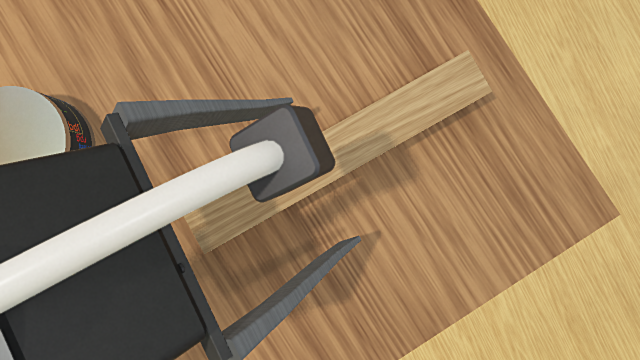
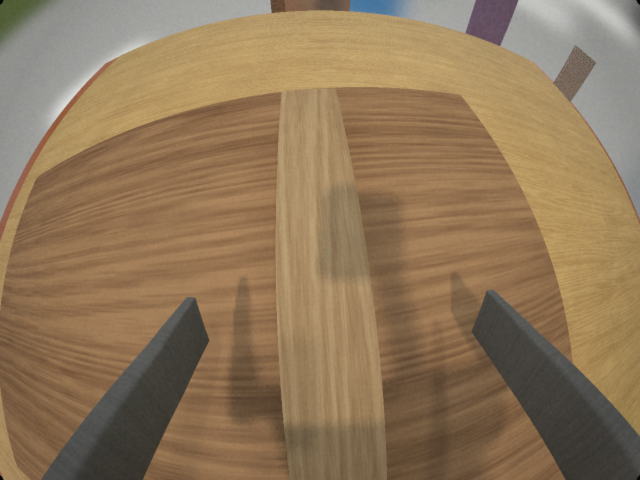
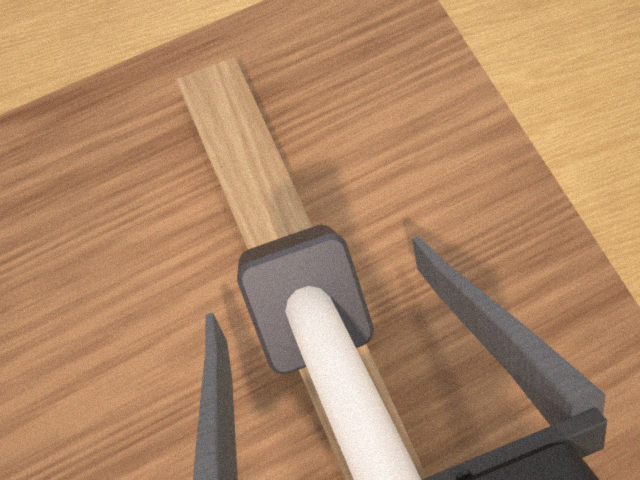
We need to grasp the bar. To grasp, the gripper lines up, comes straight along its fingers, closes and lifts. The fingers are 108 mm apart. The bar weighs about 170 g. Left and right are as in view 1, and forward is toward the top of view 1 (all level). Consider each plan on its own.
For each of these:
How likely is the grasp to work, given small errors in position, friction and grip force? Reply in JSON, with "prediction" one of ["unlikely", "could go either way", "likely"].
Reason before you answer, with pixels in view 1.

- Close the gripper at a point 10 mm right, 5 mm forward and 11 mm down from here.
Open fingertips: [299, 105] and [360, 230]
Their height above the table: 24 mm
Way in: clear.
The fingers overlap it by 18 mm from their tips.
Width at the pads: 38 mm
Once gripped, the pads press on it about 5° from head-on.
Weight: about 170 g
Center of mass: [336, 153]
The pads can hold that.
Answer: {"prediction": "likely"}

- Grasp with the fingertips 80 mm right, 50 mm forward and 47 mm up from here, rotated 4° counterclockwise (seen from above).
Open fingertips: [402, 13] and [490, 164]
Their height above the table: 82 mm
Way in: clear.
Between the pads: nothing. They close 64 mm short of it.
Answer: {"prediction": "unlikely"}

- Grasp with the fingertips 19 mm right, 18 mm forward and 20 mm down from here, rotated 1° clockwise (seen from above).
Open fingertips: [312, 92] and [368, 213]
Their height above the table: 15 mm
Way in: clear.
The fingers overlap it by 31 mm from their tips.
Width at the pads: 39 mm
Once gripped, the pads press on it head-on.
Weight: about 170 g
Center of mass: [336, 153]
The pads can hold that.
Answer: {"prediction": "likely"}
